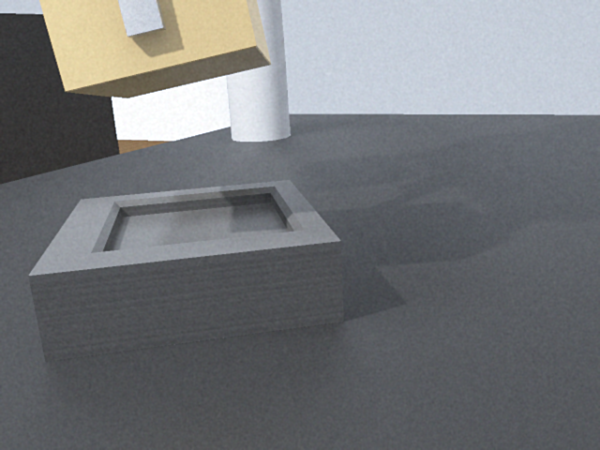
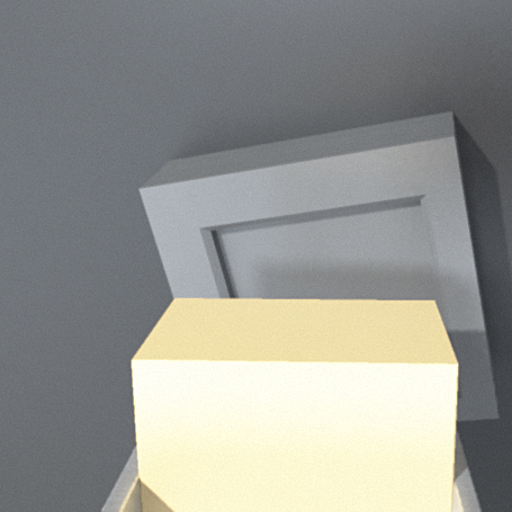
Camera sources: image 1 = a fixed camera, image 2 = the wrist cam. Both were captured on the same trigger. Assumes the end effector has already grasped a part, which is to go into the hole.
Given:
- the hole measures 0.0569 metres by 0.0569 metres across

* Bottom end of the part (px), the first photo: [182, 76]
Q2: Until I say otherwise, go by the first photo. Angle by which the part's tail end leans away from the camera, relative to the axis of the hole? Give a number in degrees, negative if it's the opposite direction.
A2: 9
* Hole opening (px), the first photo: [198, 213]
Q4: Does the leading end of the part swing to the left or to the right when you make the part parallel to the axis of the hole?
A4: Left
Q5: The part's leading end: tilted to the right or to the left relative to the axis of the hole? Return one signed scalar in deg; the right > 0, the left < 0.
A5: 8
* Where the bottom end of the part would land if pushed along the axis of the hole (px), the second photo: [332, 312]
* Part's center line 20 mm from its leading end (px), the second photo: [299, 470]
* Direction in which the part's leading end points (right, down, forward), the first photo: [0.22, 0.96, 0.17]
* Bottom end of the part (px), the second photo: [304, 417]
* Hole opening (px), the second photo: [333, 314]
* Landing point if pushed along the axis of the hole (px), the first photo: [196, 214]
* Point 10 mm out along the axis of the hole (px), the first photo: [195, 184]
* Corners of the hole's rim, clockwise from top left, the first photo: [119, 202], [270, 187], [296, 228], [99, 249]
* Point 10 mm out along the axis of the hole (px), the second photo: [328, 333]
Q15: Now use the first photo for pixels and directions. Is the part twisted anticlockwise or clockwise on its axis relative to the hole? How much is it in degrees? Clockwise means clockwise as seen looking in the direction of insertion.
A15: Clockwise, 11 degrees
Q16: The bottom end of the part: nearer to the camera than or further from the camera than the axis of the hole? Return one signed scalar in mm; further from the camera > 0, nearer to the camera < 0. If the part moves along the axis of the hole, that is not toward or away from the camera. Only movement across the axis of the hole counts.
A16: 0.0
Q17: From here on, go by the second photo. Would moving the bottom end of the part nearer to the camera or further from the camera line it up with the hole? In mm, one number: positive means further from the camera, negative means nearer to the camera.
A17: 0.4
